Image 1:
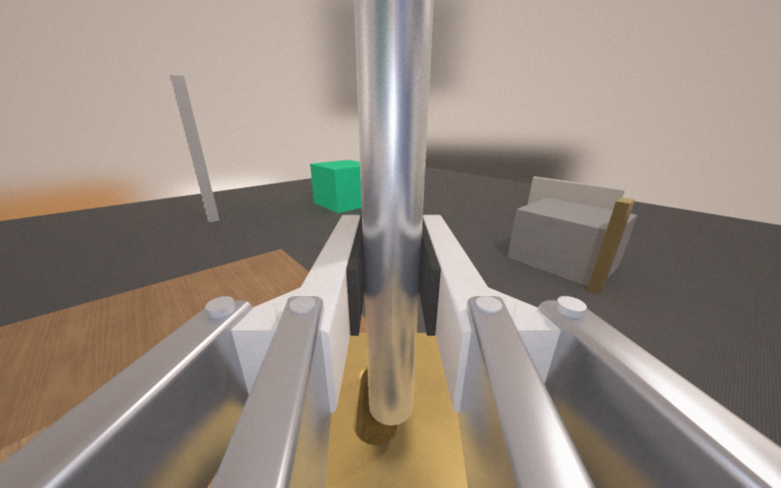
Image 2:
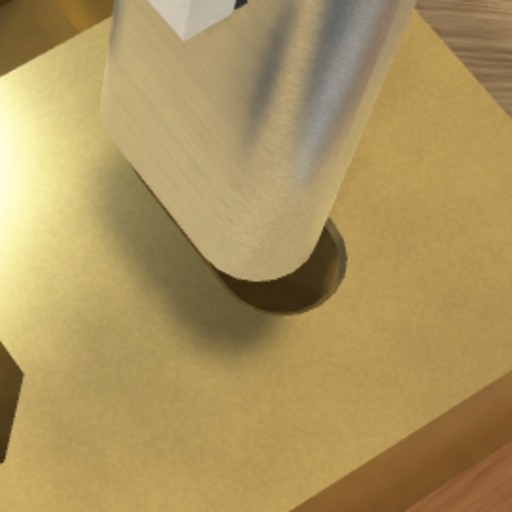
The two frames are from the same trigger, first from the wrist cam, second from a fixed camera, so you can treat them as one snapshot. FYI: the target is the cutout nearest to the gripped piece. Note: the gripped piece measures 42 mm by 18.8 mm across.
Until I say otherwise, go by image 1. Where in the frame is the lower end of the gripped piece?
(390, 380)

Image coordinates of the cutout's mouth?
(377, 398)

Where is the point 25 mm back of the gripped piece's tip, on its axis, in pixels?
(391, 338)

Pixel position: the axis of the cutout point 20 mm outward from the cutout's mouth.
(377, 367)

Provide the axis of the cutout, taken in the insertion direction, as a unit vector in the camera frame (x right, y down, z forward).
[0.00, 0.92, 0.40]

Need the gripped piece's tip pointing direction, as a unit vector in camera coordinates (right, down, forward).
[0.00, 0.92, 0.40]

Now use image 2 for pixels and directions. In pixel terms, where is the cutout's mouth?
(234, 198)

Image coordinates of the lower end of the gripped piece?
(207, 165)

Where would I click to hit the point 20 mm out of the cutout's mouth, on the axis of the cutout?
(255, 130)

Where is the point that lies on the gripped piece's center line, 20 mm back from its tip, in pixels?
(227, 90)

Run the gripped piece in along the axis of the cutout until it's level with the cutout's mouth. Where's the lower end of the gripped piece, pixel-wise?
(196, 210)

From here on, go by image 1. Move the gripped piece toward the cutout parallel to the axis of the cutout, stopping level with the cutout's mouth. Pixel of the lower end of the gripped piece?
(390, 401)

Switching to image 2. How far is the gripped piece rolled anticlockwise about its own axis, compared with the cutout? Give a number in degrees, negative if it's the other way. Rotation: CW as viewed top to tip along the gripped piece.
0

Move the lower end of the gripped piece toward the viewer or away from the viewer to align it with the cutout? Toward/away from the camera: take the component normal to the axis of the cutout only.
away

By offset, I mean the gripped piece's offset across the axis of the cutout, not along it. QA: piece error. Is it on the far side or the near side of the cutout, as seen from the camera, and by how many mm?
Near side, 3.7 mm

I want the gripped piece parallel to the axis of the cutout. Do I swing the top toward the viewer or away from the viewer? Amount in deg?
0°

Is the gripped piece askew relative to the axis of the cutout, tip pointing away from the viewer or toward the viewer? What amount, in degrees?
0°

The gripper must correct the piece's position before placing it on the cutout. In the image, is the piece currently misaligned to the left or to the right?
To the left

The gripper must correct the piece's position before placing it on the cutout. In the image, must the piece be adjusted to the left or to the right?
To the right

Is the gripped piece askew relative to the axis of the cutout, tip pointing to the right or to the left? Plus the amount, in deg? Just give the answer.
0°

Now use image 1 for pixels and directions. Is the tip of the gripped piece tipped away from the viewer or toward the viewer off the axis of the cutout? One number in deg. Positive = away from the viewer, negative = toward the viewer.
0
